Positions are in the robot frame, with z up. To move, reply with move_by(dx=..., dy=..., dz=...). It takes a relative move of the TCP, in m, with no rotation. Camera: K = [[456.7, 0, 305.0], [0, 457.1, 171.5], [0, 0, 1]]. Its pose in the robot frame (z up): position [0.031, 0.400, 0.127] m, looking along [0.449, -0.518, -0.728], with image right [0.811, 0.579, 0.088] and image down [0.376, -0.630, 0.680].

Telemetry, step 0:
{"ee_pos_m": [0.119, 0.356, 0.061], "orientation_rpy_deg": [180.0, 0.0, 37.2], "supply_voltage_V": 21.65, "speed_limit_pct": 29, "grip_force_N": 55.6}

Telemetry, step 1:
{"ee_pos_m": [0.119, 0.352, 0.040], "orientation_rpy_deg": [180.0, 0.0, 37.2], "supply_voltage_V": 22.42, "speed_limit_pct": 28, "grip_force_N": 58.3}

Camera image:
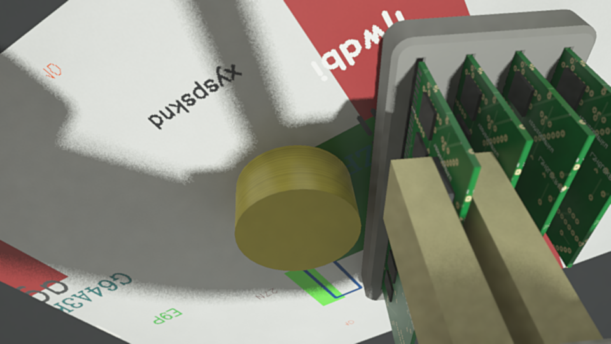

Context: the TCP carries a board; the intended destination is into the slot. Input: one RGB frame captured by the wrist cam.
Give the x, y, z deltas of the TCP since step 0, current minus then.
[0.000, -0.004, -0.021]

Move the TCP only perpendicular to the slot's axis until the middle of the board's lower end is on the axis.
move_by(dx=0.000, dy=0.000, dz=0.000)

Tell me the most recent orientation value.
[180.0, 0.0, 37.2]
